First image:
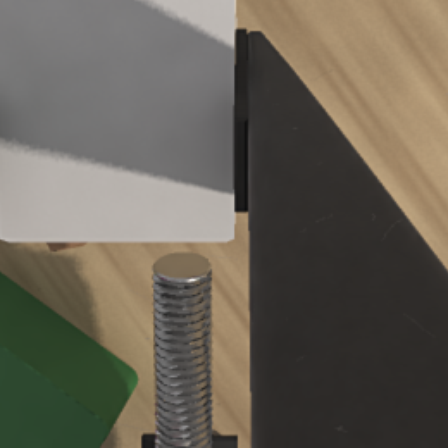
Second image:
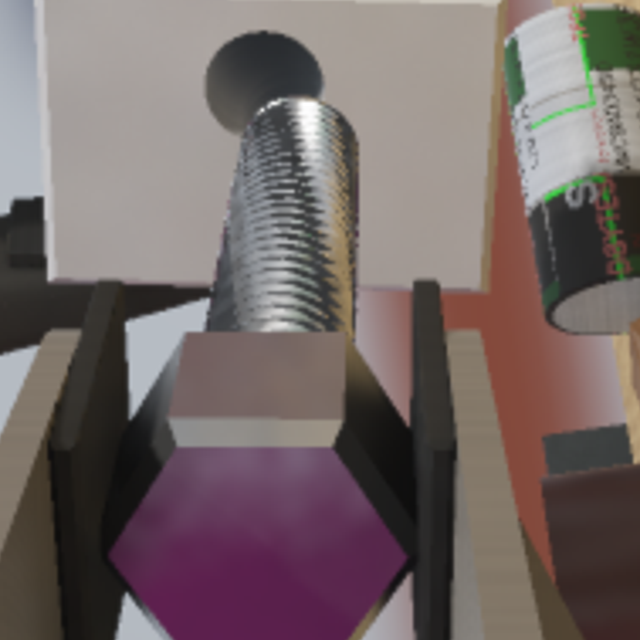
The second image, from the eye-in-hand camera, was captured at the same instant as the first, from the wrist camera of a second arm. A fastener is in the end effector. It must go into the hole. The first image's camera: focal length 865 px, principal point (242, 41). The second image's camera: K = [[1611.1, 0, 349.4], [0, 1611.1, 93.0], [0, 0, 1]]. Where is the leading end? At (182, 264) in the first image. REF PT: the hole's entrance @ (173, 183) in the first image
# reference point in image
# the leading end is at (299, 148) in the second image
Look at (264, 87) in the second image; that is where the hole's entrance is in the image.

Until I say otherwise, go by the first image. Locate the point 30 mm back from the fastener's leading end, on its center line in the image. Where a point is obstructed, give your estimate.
(183, 400)
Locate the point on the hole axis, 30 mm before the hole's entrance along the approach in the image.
(176, 328)
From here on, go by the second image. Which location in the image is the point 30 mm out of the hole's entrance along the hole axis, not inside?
(247, 205)
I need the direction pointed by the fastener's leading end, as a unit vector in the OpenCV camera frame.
[0.01, -0.37, 0.93]
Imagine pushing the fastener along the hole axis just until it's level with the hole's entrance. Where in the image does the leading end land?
(305, 80)
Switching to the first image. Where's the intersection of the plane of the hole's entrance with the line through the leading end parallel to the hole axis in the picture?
(180, 174)
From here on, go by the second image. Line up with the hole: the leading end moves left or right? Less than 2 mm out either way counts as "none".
left
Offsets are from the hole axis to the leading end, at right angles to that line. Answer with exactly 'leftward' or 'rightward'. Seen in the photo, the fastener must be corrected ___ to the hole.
leftward
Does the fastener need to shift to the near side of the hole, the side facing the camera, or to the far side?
far
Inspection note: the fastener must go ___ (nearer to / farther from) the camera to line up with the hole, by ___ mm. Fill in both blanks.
Farther from, 1 mm
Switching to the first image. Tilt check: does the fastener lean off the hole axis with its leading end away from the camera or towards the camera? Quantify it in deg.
away, 0.5 degrees
